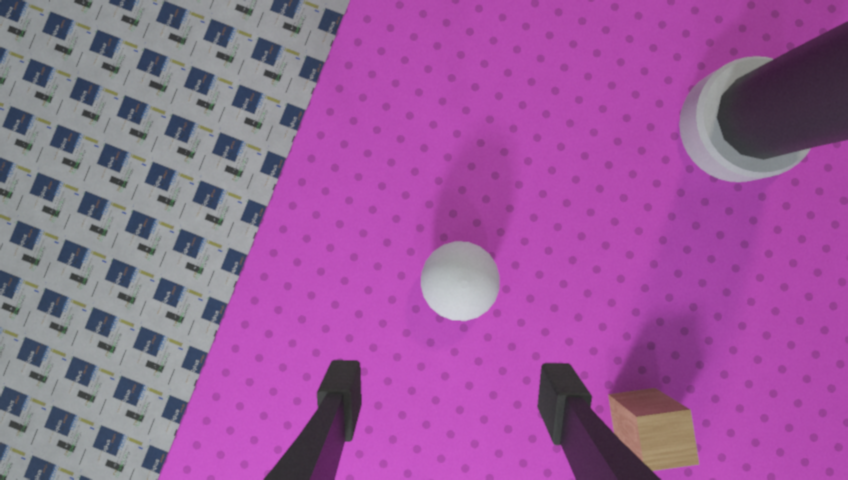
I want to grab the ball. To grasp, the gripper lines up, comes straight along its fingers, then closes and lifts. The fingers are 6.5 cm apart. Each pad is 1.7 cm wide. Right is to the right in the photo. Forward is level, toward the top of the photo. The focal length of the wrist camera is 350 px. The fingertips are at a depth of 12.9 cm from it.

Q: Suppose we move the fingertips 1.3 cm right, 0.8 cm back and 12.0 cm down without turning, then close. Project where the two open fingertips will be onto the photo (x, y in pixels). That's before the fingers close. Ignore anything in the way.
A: (411, 329) and (503, 330)

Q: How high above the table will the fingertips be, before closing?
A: 2.4 cm

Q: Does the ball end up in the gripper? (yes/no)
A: no
